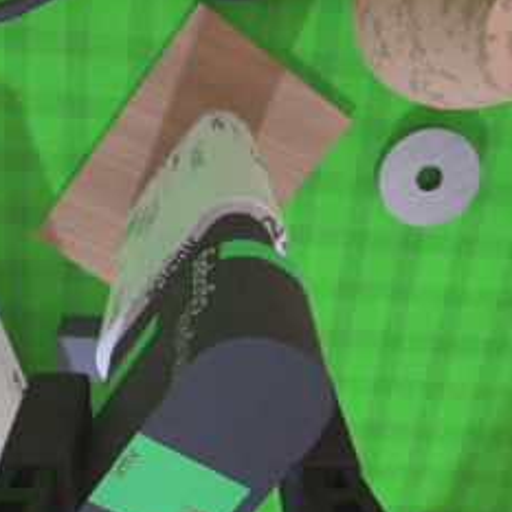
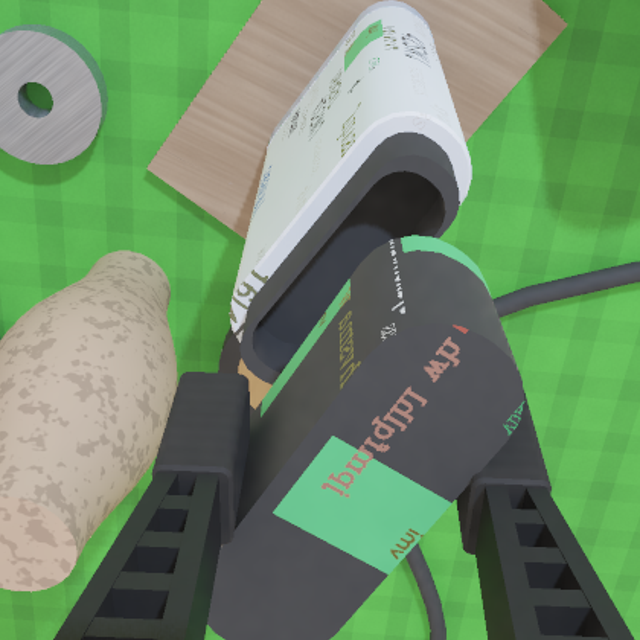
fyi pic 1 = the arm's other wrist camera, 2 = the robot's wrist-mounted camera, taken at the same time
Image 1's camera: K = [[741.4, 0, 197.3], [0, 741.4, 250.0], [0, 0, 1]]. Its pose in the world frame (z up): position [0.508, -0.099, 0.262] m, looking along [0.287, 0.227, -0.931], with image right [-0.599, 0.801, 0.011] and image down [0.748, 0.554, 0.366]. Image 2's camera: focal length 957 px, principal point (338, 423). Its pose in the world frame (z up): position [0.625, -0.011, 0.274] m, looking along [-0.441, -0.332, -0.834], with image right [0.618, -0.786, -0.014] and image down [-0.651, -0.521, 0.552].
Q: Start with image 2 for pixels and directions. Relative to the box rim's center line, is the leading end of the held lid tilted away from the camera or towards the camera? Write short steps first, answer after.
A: Leading end at (346, 394)
30 mm back along its center line: (350, 506)
If it were straight, that would be at (345, 516)
The difference has a component of 10.1 px towards the camera
At about 6.08 px/mm, that's 10.1 / 6.08 = 1.7 mm
Its tail end leans asin(1.7 / 30) = 3° that way, so its leading end points away from the camera
Final answer: away
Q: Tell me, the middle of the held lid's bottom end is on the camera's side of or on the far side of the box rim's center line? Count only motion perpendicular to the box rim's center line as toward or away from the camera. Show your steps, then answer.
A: Image 2: leading end at (346, 394), box rim at (344, 279)
Image 1: leading end at (184, 372), box rim at (189, 330)
Let g be the gap along the axis, d the offset away from image 2's camera, and s the offset to the right in image 2
s ≈ 0.6 mm
In image 2 it looks 17.6 mm out along the axis: 0.42 g + 0.91 d = 17.6
In image 1 it looks 7.4 mm out along the axis: 0.46 g - 0.89 d + 0.02 s = 7.4
Solving: g = 28.3 mm, d = 6.3 mm
Final answer: far side
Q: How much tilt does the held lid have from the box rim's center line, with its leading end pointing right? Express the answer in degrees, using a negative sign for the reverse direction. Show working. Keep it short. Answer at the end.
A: Leading end at (346, 394)
30 mm back along its center line: (350, 506)
If it were straight, that would be at (345, 516)
The difference has a component of 4.8 px right
At about 7.76 px/mm, that's 4.8 / 7.76 = 0.6 mm
Its tail end leans asin(0.6 / 30) = 1° that way, so its leading end points left
Final answer: -1
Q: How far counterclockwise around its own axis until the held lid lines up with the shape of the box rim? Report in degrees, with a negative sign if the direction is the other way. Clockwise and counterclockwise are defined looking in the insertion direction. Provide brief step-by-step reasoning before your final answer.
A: Across its leading end, its midline runs from (289, 360) to (401, 426)
Matched to the box rim, that would run from (292, 357) to (398, 429)
So it's rolled about 4° counterclockwise
Final answer: -4
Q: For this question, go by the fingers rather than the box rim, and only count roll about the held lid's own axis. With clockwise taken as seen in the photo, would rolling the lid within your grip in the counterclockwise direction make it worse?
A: No
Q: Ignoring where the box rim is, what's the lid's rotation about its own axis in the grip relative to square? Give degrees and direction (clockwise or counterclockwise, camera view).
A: 31° clockwise
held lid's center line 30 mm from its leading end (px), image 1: (179, 493)
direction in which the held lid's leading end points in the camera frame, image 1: [0.01, -0.42, 0.91]
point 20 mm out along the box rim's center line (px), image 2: (343, 333)
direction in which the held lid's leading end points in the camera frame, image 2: [-0.01, -0.51, 0.86]
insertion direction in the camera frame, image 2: [0.01, -0.55, 0.83]
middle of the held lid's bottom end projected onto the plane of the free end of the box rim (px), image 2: (347, 312)
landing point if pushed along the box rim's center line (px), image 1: (185, 304)
